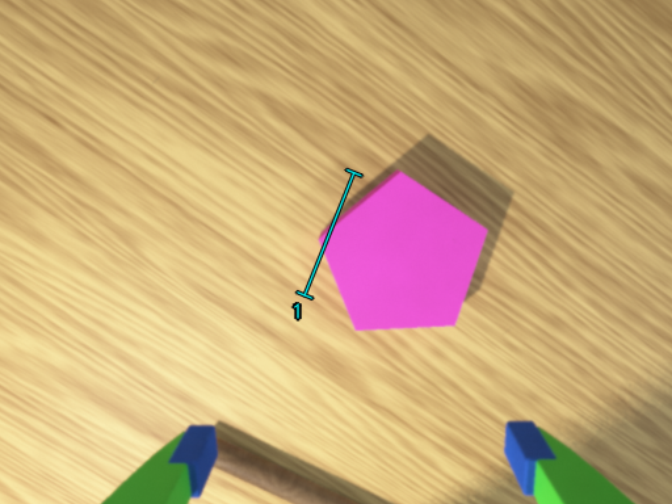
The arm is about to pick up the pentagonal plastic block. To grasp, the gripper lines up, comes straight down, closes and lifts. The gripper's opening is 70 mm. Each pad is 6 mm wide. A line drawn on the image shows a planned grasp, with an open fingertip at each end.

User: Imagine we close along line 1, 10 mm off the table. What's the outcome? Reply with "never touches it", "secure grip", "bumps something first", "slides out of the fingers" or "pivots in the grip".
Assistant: slides out of the fingers
